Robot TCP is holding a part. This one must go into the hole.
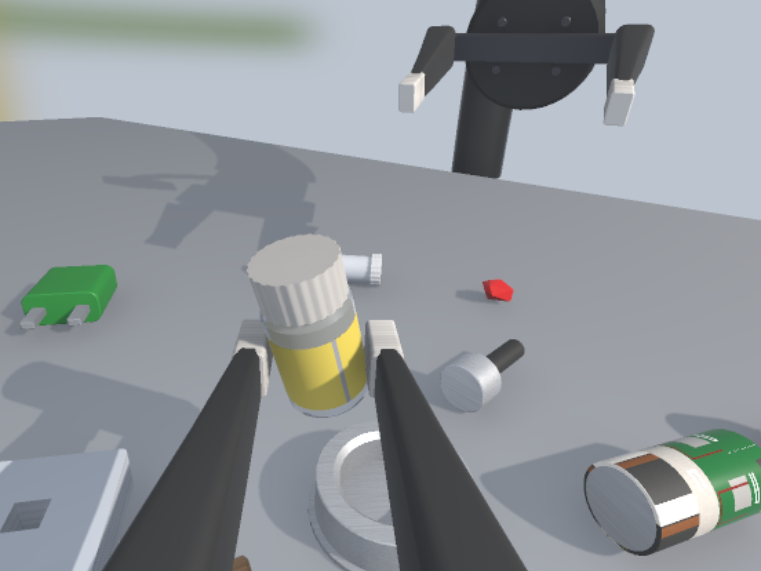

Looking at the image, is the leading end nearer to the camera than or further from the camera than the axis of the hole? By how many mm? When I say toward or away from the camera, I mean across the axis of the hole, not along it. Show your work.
Leading end at (329, 388), hole at (393, 472)
Gap along the axis ≈ 27.8 mm
Pushed straight in, it lands at (328, 458)
Its miss has a component of 8.1 px further from the camera
Scale that way ≈ 2.39 px/mm
Offset = 8.1 / 2.39 = 3.4 mm
So: Further, 3.4 mm

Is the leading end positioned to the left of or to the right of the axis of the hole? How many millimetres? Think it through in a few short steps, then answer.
Leading end at (329, 388), hole at (393, 472)
Gap along the axis ≈ 27.8 mm
Pushed straight in, it lands at (328, 458)
Its miss has a component of 66.3 px to the left
Scale that way ≈ 3.13 px/mm
Offset = 66.3 / 3.13 = 21.2 mm
So: Left, 21.2 mm

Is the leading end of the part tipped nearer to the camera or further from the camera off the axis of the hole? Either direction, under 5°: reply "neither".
Further

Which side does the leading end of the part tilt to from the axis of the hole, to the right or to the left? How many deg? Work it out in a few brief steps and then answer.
Leading end at (329, 388)
30 mm back along its center line: (308, 311)
If it were straight, that would be at (331, 299)
The difference has a component of 21.2 px to the left
At about 3.67 px/mm, that's 21.2 / 3.67 = 5.8 mm
Its upper end leans asin(5.8 / 30) = 11° that way, so its leading end points to the right
So: Right, 11°
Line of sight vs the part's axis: 44°
